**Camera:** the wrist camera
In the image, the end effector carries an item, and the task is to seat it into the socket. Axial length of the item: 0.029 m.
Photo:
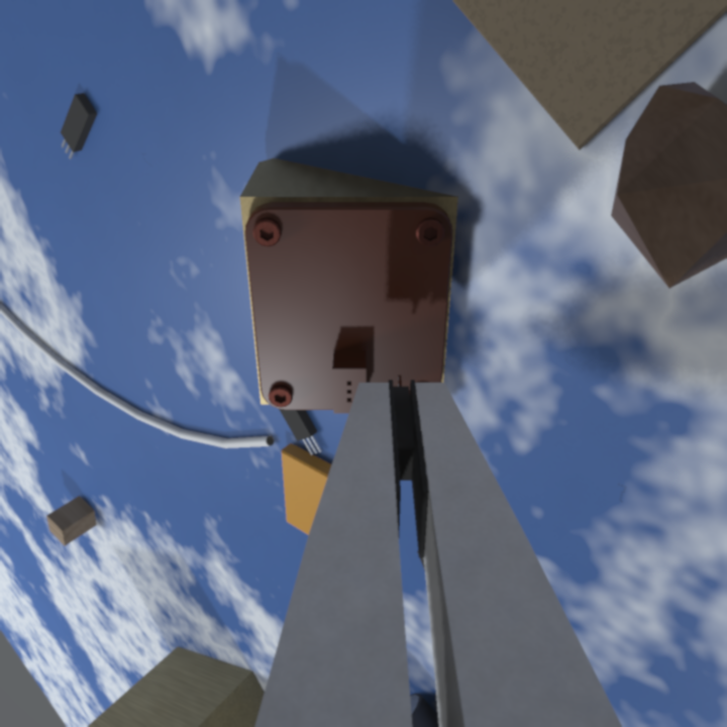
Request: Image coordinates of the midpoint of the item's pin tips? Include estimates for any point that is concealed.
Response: [399, 385]

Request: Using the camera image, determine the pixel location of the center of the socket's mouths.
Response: [349, 391]

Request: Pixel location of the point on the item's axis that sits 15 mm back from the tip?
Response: [401, 423]

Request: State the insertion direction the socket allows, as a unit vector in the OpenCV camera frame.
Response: [0.00, -0.52, 0.85]

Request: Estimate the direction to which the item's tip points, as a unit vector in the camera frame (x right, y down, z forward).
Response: [0.01, -0.52, 0.85]

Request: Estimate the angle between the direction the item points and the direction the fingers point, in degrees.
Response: 1

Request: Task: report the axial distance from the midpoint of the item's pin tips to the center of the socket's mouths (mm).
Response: 8

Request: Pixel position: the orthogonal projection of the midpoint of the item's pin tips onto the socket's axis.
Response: [348, 409]

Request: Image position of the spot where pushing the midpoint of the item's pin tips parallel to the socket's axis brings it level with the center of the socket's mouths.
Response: [397, 368]

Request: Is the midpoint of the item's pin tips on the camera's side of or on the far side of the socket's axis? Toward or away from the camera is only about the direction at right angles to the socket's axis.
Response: Camera's side

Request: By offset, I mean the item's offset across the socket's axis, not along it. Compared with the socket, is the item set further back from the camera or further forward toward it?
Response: Further forward

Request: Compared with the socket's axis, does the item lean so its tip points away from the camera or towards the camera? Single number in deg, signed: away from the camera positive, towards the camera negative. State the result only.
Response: 0

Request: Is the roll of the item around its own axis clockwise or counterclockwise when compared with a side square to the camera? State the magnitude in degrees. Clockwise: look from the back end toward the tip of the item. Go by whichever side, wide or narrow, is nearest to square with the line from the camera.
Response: 5 degrees clockwise

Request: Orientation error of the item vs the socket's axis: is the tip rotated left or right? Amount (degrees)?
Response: 1 degree right
